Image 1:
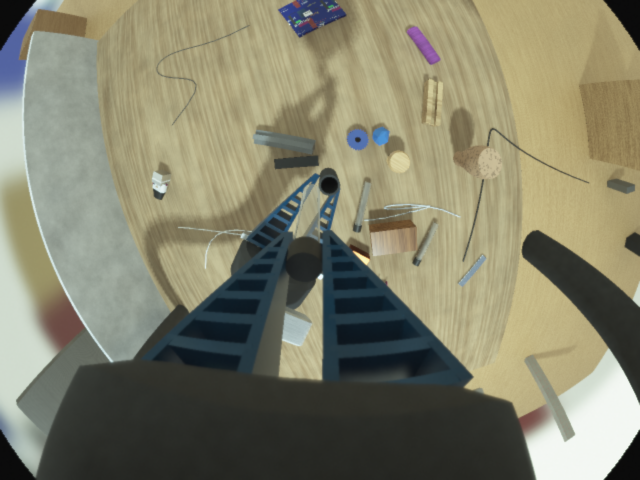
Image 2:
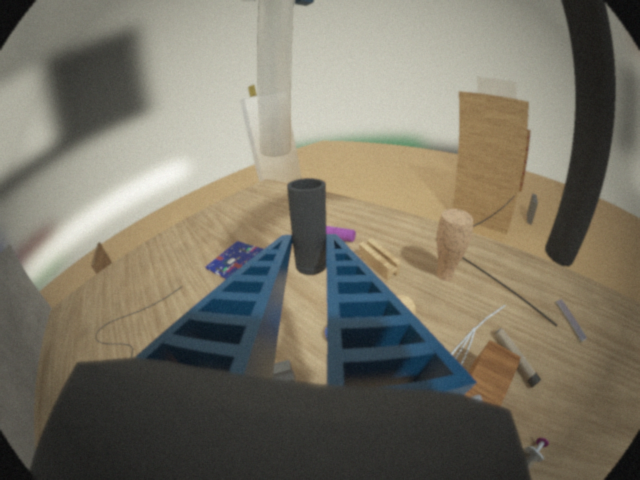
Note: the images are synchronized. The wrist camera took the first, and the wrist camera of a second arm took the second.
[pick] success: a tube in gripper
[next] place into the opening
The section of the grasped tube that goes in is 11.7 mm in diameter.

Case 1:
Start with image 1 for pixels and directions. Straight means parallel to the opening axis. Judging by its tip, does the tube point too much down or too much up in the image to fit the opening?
up
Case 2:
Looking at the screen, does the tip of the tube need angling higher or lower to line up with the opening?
Lower
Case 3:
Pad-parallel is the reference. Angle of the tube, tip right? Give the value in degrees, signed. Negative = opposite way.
0
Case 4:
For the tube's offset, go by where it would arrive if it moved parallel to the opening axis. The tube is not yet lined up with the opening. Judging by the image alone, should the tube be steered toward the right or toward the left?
Toward the right
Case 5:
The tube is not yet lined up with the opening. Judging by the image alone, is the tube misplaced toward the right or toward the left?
Toward the left
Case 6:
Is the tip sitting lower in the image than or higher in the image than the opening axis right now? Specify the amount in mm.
1.3 mm lower
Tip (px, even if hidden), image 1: (311, 191)
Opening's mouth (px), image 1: (329, 185)
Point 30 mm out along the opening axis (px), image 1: (330, 194)
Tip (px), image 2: (275, 152)
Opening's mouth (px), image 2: (306, 184)
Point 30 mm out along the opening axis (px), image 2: (302, 112)
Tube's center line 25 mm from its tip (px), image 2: (274, 86)
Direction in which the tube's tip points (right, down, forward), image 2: [-0.04, 0.78, 0.62]
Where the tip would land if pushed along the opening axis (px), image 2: (279, 191)
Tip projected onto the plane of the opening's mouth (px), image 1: (312, 186)
